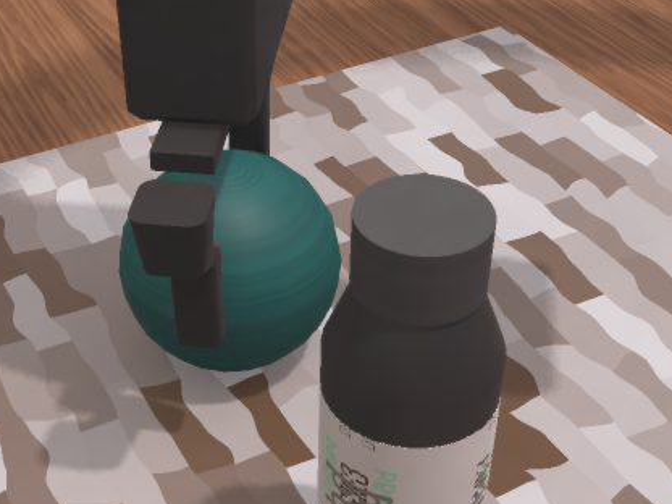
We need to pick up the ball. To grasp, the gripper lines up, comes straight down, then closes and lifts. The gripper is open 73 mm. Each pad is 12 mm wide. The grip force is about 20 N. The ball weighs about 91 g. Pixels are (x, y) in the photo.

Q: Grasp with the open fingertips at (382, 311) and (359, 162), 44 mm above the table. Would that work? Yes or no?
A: No
